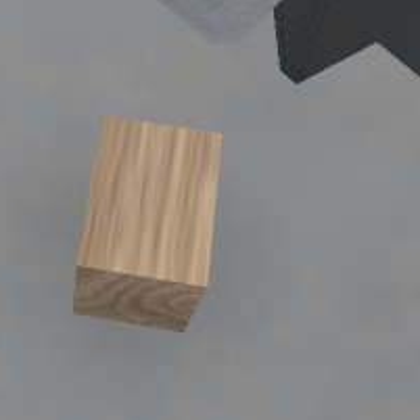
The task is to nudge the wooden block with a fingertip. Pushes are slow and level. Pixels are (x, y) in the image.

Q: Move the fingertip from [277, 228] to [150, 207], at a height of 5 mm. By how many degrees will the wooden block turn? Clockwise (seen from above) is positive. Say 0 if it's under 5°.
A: -49
